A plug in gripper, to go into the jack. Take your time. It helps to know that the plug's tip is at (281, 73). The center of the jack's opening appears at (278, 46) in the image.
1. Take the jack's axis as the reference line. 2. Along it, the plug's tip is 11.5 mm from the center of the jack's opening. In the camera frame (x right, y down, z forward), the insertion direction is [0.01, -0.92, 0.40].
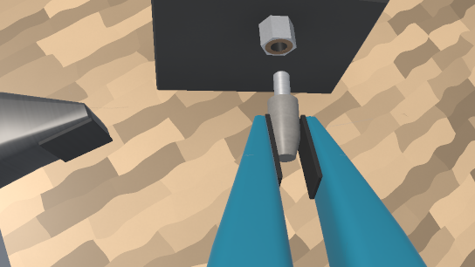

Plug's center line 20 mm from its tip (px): (283, 126)
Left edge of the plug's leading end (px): (275, 74)
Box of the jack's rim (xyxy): [270, 42, 287, 51]
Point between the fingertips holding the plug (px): (282, 125)
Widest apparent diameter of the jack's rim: 17 px
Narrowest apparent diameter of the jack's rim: 9 px
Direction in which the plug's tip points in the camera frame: [0.06, -0.90, 0.44]
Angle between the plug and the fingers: 21°
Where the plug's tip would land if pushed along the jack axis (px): (277, 45)
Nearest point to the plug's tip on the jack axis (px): (282, 74)
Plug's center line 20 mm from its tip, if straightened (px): (286, 127)
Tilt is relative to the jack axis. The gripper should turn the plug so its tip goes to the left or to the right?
So the tip goes to the left.
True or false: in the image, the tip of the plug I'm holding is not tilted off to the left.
True
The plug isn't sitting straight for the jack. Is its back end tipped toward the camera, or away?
Toward
